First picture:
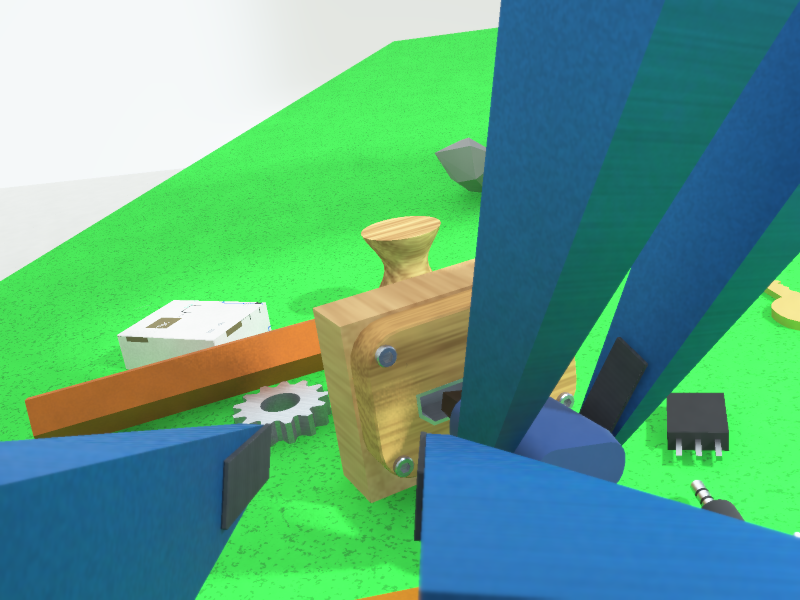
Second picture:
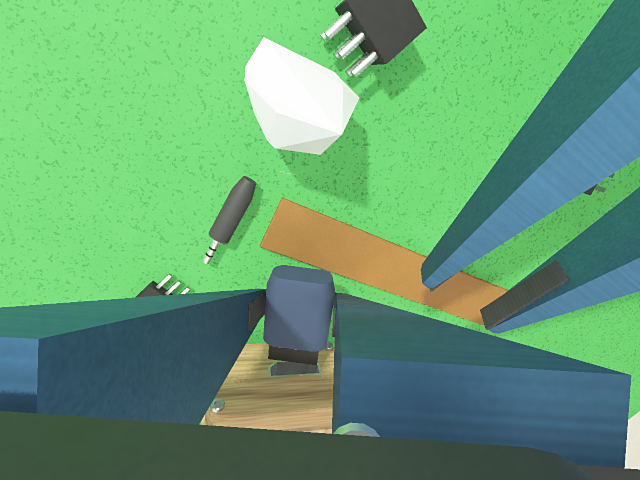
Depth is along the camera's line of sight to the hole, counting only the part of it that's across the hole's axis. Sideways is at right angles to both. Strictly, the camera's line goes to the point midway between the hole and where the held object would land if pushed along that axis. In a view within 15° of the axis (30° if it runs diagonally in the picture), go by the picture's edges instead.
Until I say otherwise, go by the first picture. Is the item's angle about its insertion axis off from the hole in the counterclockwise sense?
No.
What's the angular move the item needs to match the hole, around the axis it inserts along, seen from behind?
14 degrees counterclockwise
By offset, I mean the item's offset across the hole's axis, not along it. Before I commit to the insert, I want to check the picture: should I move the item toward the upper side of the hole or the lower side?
Move it toward the lower side in the picture.
